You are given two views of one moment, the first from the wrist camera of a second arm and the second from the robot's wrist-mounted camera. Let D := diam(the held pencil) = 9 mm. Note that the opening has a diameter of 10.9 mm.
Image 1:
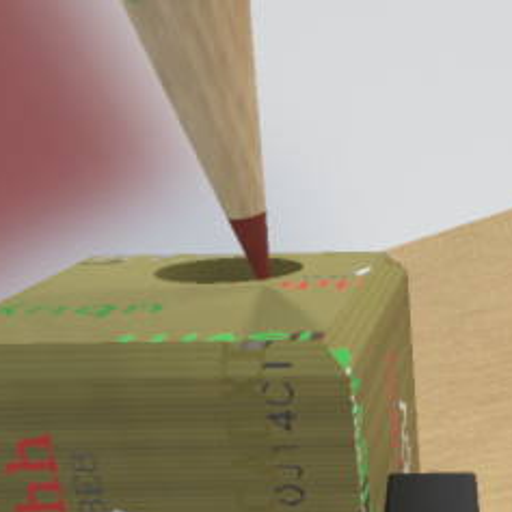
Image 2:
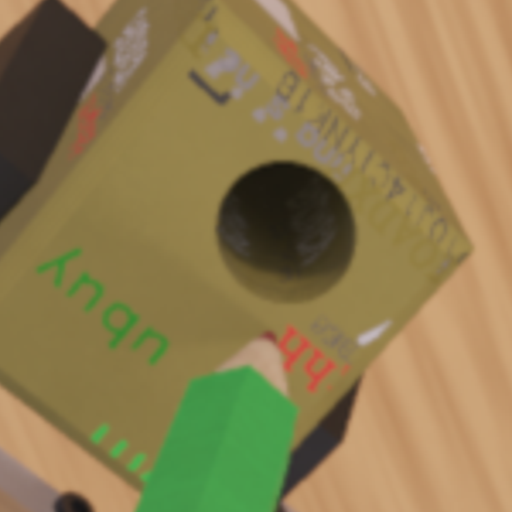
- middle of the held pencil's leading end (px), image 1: (264, 278)
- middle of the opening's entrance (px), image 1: (229, 269)
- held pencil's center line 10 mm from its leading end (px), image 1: (222, 126)
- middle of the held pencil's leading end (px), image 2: (270, 336)
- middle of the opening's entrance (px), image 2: (286, 233)
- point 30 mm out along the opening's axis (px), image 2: (319, 363)
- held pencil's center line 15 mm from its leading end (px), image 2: (245, 406)
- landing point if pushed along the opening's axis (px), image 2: (269, 333)
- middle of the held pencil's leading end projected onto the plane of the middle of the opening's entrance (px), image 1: (265, 286)
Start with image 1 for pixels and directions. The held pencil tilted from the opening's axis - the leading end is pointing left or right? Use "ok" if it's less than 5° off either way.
right
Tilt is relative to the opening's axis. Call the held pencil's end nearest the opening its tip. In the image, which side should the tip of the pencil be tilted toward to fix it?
Left
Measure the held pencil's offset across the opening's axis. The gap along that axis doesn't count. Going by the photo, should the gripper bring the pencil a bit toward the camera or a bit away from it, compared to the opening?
A bit away from the camera, 7.6 mm.
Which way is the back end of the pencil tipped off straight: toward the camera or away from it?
The back end is tipped toward the camera.
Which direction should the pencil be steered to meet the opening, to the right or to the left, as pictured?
It should be steered to the left.
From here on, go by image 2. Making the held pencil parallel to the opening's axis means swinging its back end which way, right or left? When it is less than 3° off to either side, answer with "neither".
right
